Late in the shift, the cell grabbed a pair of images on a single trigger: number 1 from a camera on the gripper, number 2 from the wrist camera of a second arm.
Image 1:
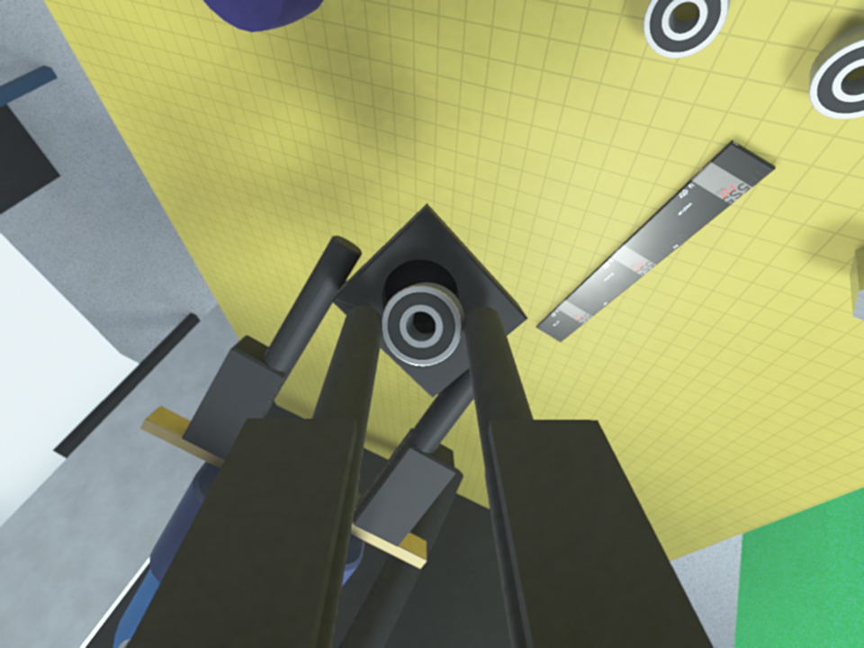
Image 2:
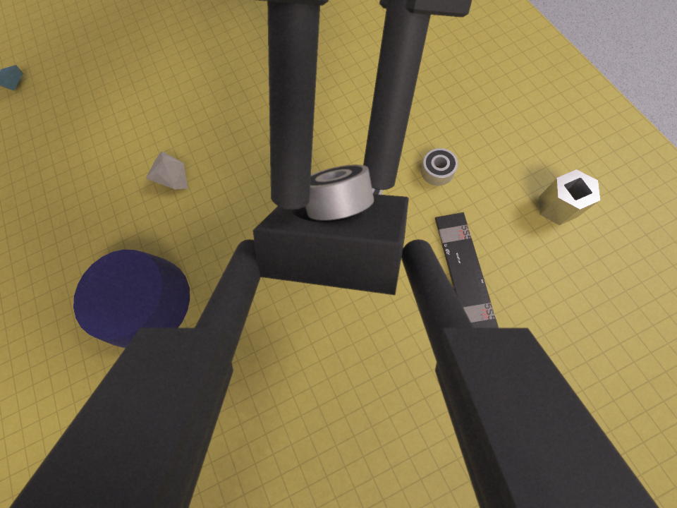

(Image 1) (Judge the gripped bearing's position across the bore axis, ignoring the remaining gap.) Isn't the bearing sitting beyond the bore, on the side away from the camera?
Yes
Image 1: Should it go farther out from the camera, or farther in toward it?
Farther in toward the camera, 7.0 mm.
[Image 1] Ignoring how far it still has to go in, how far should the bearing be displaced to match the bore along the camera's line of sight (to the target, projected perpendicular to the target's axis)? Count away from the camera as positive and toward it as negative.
-7.0 mm
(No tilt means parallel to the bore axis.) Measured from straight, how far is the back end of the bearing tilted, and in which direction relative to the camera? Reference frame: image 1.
9°, toward the camera
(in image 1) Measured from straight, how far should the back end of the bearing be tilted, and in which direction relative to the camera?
9°, away from the camera
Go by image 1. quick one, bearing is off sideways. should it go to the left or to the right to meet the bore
to the left
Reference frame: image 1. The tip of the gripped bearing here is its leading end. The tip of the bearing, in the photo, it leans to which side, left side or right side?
right
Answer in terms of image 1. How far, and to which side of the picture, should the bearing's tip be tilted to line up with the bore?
9° to the left
